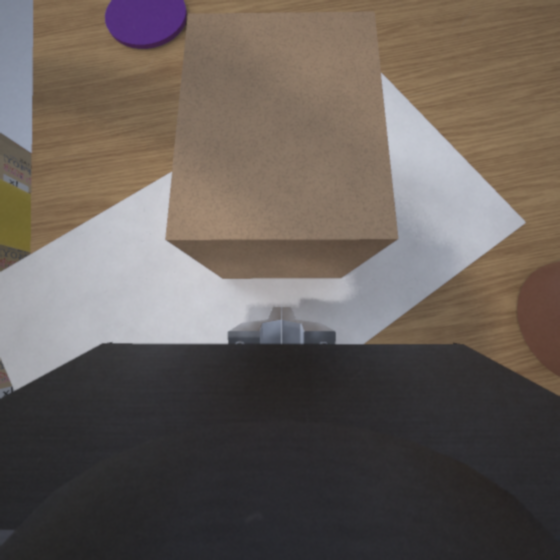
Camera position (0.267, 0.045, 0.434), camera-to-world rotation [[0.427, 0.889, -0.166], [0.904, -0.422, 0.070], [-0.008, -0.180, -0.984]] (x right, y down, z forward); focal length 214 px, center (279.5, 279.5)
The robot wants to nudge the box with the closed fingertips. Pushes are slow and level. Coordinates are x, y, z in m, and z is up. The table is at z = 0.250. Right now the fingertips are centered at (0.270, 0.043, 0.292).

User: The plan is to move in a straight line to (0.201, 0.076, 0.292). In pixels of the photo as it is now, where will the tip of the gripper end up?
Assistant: (281, 215)

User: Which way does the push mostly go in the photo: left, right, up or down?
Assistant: up

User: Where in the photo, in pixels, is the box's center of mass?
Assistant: (281, 175)

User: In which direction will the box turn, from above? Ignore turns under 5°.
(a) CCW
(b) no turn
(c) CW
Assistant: b
